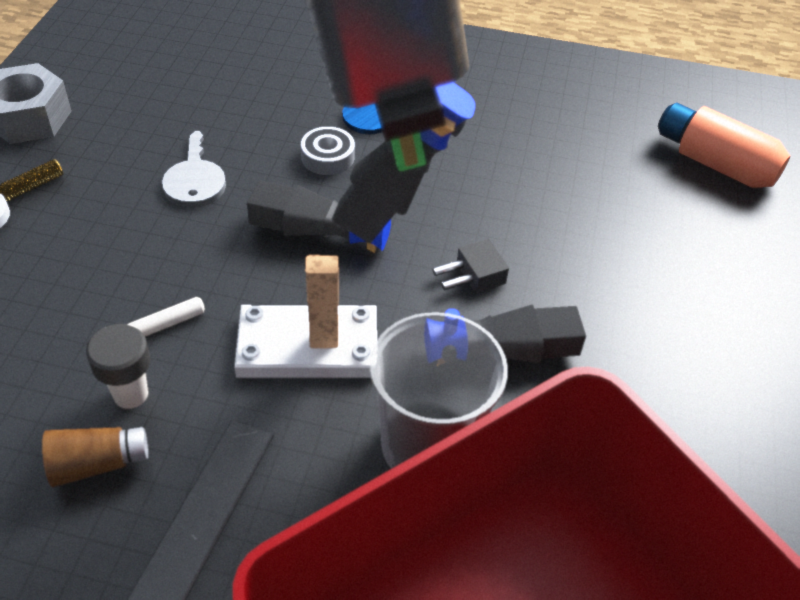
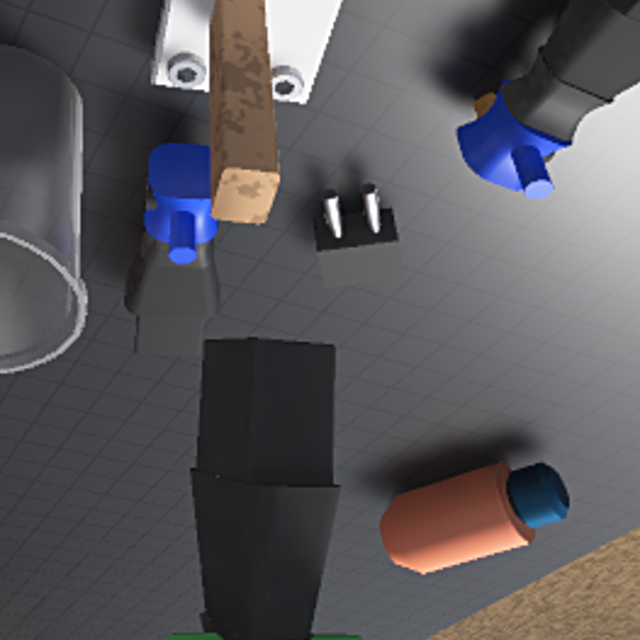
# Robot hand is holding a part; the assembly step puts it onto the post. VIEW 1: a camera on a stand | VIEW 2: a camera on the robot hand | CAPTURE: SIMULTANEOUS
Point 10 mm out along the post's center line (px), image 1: (321, 242)
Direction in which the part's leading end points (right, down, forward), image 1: [-0.52, 0.58, 0.62]
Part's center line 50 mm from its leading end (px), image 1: (442, 109)
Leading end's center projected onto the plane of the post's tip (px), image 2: (261, 249)
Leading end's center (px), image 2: (267, 342)
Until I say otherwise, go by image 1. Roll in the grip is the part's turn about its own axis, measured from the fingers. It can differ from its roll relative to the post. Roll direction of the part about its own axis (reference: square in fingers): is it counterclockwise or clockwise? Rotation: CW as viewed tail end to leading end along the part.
Clockwise
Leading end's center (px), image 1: (354, 221)
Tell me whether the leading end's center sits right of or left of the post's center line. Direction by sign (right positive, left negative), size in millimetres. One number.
+10.6
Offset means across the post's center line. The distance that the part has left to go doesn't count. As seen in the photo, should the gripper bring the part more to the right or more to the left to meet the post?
It should bring it more to the left.
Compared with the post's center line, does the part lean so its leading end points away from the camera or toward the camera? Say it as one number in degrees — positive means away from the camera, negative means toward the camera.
-1
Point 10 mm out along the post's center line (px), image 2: (247, 258)
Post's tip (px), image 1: (322, 264)
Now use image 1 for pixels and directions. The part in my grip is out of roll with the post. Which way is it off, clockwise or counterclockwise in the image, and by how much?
Clockwise, by 15°.
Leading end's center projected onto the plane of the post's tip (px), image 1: (354, 254)
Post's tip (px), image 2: (244, 196)
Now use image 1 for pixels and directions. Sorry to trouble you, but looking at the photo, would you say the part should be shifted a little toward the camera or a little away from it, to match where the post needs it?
toward
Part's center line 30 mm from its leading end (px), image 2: (256, 607)
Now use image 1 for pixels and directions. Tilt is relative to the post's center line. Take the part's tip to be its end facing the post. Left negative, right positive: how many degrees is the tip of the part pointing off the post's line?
-29°
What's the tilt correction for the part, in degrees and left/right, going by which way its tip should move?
29° right
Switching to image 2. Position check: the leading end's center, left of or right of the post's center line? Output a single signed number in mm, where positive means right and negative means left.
+1.9
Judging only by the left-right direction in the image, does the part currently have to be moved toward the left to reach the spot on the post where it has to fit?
Yes
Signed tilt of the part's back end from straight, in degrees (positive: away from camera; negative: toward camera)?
+29°
